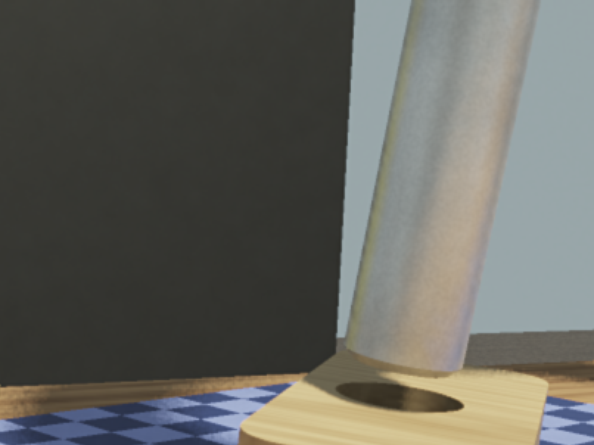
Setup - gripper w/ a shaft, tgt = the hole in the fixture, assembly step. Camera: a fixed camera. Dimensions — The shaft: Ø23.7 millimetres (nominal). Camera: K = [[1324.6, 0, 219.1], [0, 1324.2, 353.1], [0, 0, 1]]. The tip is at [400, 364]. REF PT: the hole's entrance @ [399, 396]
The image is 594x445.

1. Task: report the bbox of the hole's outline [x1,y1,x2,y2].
[335, 382, 464, 412]
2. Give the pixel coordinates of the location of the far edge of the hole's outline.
[401, 385]
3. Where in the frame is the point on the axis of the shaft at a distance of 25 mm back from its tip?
[426, 240]
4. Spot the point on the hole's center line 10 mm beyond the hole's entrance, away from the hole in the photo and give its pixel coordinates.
[406, 348]
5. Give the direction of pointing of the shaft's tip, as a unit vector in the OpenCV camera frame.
[-0.17, 0.97, 0.19]
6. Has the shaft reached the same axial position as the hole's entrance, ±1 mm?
no
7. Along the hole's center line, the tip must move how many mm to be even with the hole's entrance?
7.5 mm
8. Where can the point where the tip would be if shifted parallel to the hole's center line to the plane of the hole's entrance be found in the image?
[395, 401]
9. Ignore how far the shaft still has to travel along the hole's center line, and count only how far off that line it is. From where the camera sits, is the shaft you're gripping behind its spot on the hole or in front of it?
In front
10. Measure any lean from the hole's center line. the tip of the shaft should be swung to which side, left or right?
right
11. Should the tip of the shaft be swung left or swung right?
It should be swung right.
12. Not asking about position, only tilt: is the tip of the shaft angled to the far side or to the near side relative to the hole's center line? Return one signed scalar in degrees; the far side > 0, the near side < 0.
1
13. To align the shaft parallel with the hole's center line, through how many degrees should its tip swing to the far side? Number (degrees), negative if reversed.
-1
